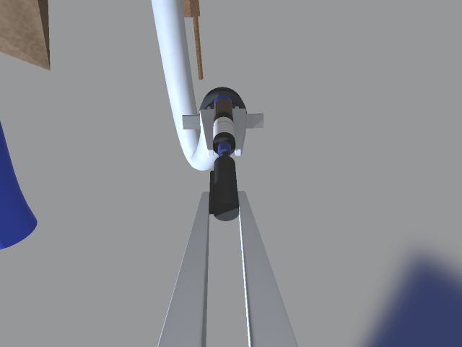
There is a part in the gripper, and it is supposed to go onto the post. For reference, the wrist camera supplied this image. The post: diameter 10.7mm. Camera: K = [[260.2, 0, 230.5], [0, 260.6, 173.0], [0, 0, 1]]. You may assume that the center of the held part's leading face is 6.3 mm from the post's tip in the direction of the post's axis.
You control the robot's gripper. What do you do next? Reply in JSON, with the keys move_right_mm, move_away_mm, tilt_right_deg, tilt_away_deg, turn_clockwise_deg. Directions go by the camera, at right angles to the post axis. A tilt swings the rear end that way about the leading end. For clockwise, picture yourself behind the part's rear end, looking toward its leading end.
{"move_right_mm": 0.3, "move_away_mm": 0.1, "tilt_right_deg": 0, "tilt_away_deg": 0, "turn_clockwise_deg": 0}

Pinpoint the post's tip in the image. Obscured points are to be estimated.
(224, 159)

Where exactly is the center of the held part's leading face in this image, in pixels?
(224, 164)

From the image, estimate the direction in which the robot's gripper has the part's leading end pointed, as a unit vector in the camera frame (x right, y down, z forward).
[-0.04, -0.63, 0.78]

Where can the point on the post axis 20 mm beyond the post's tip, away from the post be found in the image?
(225, 175)

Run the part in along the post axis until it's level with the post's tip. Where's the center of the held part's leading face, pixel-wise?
(224, 159)
